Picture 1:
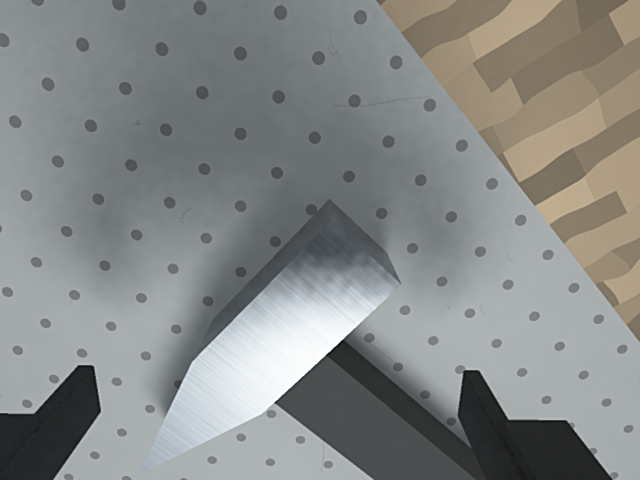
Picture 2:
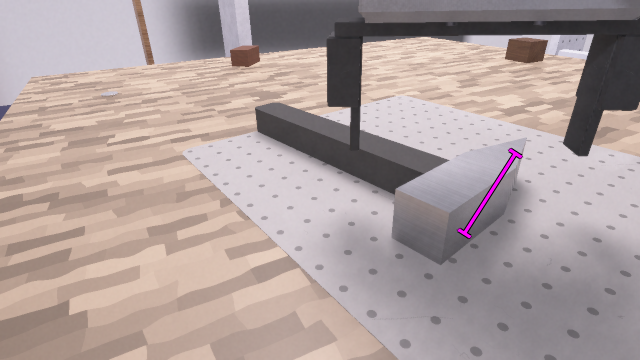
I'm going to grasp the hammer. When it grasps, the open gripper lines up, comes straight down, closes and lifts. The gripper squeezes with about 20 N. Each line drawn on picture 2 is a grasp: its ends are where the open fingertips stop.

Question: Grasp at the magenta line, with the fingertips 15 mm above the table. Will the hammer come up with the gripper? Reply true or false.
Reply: false
